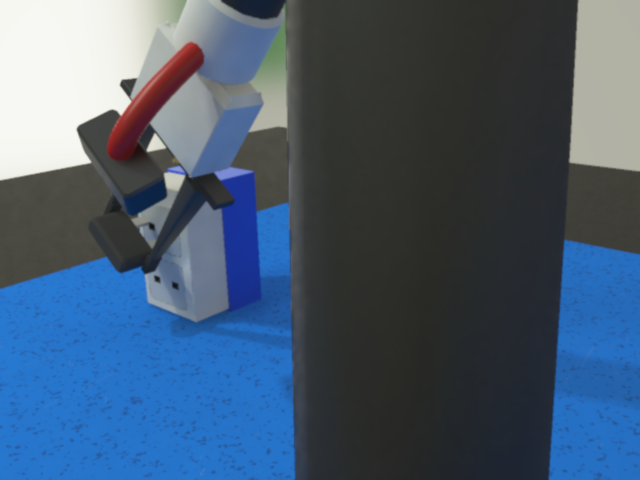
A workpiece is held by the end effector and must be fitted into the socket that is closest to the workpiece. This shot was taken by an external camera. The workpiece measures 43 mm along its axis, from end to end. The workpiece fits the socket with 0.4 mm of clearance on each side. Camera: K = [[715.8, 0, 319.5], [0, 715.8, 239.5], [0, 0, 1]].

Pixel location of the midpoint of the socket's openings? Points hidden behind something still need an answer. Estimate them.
[160, 229]

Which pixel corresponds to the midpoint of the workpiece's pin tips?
[155, 231]

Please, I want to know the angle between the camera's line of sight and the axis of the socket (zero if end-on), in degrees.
57 deg

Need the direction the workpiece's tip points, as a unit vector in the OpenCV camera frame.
[0.66, -0.25, 0.71]

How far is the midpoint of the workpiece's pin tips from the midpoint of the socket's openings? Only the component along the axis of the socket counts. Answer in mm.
1.9 mm

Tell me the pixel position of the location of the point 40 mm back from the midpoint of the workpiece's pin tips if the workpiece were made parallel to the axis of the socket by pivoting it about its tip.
[108, 245]

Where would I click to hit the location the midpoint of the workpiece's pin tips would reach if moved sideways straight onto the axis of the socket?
[158, 229]

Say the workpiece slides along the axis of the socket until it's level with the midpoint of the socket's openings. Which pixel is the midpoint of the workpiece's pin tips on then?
[157, 230]

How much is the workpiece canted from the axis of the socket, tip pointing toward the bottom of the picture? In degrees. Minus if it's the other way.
0

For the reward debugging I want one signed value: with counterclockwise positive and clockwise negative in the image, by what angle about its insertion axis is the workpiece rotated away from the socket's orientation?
-39°

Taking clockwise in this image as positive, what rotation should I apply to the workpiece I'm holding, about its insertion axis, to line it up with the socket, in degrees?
-39°

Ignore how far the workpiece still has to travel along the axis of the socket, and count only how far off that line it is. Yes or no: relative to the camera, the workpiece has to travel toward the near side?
Yes
